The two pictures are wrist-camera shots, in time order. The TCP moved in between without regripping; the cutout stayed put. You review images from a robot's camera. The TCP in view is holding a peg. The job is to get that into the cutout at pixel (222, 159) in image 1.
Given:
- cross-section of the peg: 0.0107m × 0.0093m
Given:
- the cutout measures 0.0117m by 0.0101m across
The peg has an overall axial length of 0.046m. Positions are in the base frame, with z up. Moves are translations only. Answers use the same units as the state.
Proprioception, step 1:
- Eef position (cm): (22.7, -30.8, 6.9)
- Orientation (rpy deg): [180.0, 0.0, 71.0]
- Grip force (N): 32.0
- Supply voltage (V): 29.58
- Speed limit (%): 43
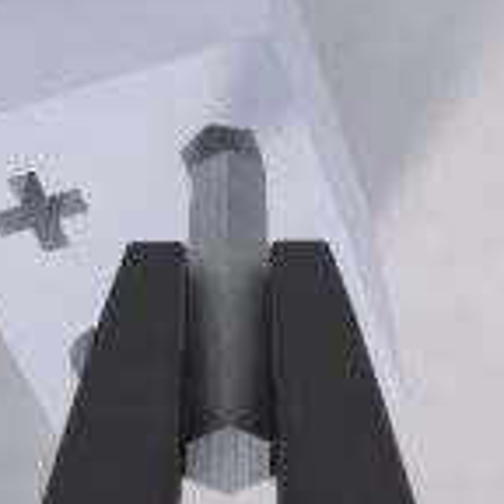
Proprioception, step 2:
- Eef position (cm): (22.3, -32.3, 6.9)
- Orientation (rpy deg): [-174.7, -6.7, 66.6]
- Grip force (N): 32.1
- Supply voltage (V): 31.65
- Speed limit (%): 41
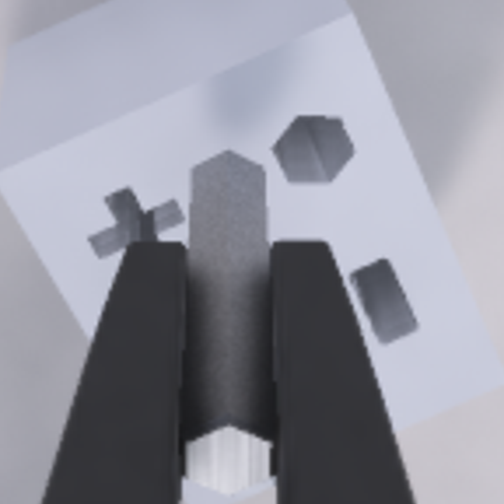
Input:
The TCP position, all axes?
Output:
(22.3, -32.3, 6.9)
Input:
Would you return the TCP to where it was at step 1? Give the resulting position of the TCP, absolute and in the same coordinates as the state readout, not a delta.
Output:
(22.7, -30.8, 6.9)
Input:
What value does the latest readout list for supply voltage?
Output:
31.65 V
